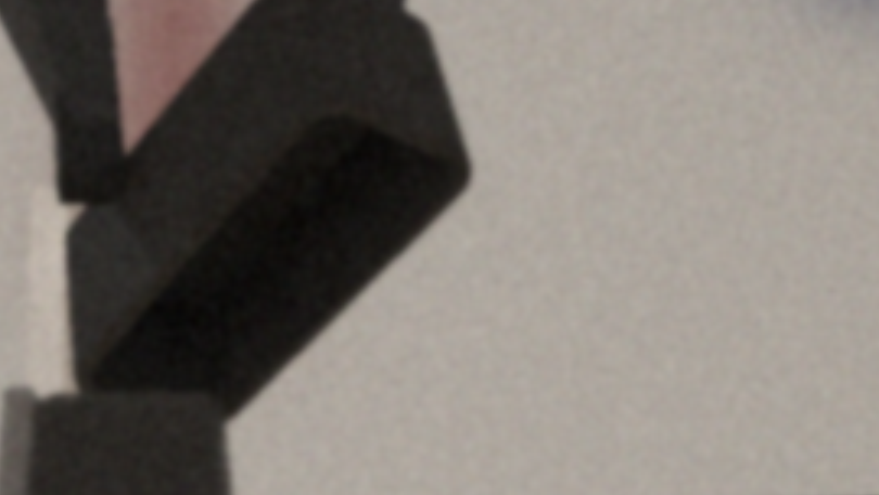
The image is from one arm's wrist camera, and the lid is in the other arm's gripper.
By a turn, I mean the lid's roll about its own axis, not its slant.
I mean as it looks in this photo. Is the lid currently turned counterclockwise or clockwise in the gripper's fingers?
Clockwise
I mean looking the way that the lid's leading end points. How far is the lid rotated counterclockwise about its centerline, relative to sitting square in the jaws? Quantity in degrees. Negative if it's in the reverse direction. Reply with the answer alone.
+25
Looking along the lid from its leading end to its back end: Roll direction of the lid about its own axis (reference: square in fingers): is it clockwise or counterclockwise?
Clockwise
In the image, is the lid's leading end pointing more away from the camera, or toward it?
Toward
